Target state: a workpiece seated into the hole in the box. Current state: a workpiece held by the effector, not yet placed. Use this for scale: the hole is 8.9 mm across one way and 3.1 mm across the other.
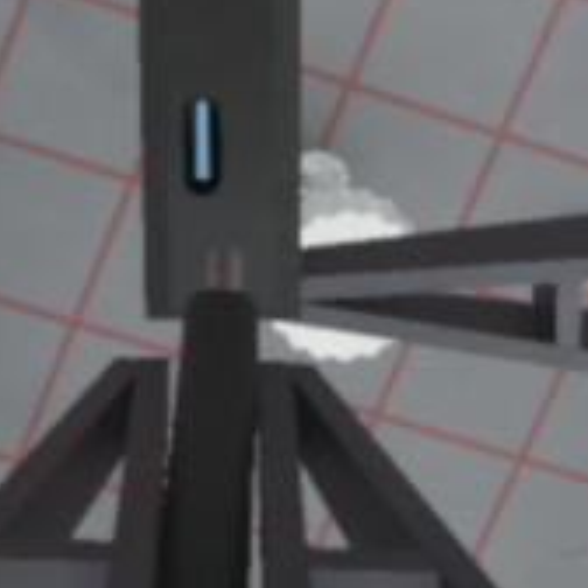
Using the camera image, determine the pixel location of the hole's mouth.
[202, 146]
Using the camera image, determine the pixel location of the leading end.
[225, 293]
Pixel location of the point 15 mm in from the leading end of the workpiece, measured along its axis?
[216, 422]
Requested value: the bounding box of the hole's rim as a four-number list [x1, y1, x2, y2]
[182, 96, 221, 195]
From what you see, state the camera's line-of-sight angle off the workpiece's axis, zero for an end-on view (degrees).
33
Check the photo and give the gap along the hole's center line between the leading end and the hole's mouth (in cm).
1.1
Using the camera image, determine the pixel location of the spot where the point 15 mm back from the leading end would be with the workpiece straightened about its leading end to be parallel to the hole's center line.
[222, 419]
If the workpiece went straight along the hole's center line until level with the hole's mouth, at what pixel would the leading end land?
[226, 216]
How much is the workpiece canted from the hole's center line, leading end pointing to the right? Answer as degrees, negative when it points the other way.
2
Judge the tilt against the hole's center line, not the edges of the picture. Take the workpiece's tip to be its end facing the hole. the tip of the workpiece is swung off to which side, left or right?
right
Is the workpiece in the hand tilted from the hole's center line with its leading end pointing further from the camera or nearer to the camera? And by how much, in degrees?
1° nearer
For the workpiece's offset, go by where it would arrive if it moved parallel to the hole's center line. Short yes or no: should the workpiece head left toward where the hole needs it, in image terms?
Yes
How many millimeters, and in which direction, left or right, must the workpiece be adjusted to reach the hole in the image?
2 mm, left
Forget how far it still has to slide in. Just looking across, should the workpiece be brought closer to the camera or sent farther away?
closer
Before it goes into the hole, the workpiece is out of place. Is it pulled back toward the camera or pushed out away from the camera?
Pushed out
